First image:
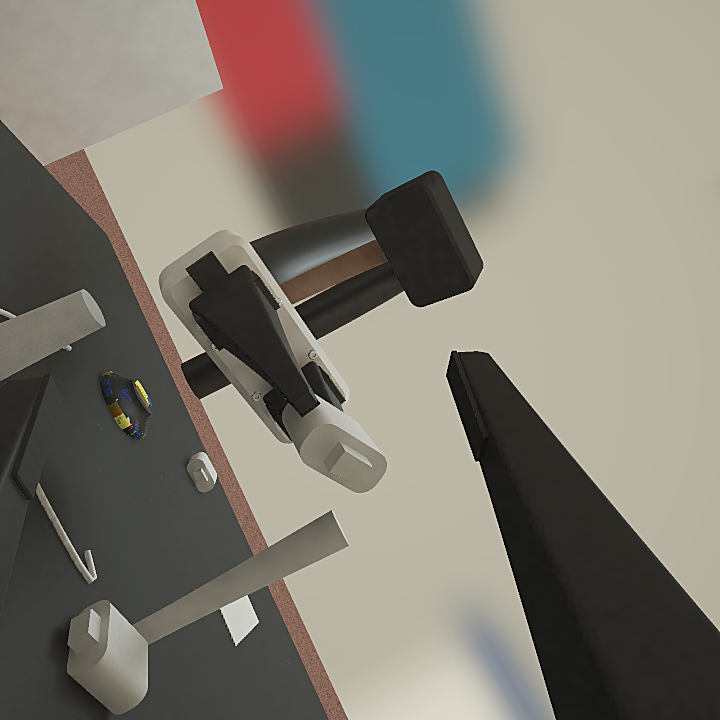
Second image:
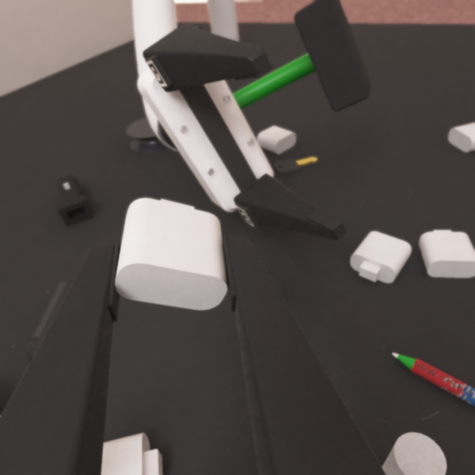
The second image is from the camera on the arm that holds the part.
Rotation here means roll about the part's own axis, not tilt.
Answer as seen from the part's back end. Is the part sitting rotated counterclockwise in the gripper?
No
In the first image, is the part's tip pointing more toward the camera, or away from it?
Toward
